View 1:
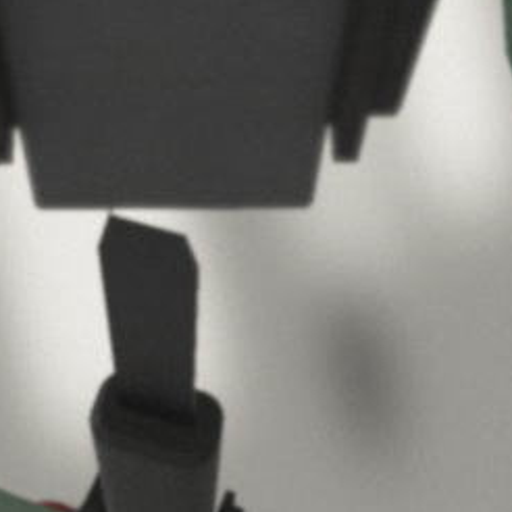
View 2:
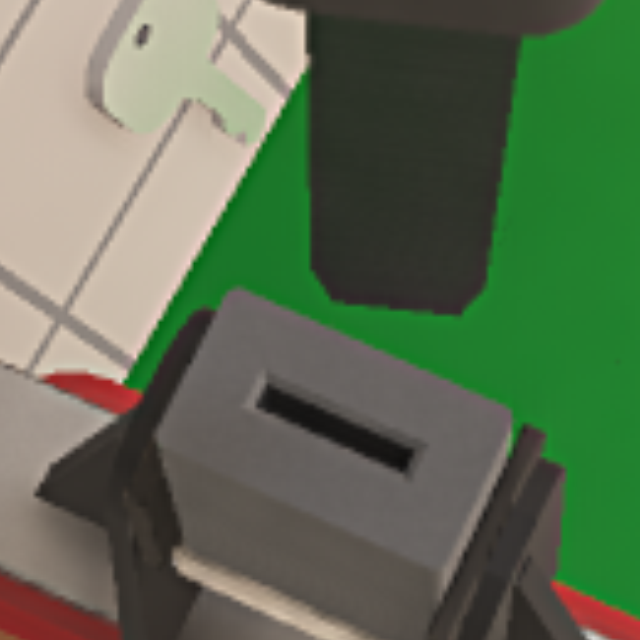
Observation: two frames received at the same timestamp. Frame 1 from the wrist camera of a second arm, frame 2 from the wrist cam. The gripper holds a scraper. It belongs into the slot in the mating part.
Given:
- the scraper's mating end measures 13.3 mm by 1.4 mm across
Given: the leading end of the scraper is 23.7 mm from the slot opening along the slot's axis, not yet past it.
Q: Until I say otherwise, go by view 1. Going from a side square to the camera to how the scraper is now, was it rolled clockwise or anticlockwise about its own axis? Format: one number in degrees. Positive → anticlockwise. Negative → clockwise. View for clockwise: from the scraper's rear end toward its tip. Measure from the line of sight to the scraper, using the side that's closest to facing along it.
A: +21
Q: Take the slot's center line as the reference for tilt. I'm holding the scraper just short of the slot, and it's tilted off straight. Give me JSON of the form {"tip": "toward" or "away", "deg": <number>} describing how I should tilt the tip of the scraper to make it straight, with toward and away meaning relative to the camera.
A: {"tip": "away", "deg": 2}
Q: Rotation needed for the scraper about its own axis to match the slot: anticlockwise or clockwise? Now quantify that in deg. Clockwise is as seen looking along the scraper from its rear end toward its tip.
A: clockwise, 18°
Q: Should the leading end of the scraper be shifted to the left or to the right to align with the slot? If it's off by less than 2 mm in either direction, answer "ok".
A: right
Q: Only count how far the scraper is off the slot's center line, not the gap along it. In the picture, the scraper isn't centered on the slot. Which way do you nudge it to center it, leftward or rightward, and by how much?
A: Rightward, 3.2 mm
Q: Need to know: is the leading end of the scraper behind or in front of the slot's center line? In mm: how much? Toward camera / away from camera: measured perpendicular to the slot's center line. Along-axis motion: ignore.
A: behind, 5.2 mm
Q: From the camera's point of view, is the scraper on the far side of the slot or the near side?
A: The far side
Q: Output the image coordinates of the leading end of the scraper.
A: x=146, y=225
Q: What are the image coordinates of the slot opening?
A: x=172, y=143
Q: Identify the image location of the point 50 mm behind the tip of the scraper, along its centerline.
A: x=154, y=381
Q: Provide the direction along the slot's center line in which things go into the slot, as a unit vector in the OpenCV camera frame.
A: [0.00, -0.38, -0.92]
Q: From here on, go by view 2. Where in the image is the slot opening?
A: x=335, y=426
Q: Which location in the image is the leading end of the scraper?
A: x=396, y=305
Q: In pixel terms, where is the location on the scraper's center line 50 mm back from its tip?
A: x=413, y=33
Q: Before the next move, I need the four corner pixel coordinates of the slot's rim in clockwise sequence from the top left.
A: x=266, y=380, x=416, y=448, x=404, y=472, x=254, y=404
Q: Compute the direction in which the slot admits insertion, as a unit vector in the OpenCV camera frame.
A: [-0.05, 0.39, 0.92]
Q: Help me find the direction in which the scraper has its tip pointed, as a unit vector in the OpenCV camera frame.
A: [-0.07, 0.42, 0.91]
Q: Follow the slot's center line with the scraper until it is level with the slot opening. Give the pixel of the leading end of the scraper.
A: x=394, y=389
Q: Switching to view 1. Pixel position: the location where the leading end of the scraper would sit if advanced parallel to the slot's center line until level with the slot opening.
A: x=140, y=101
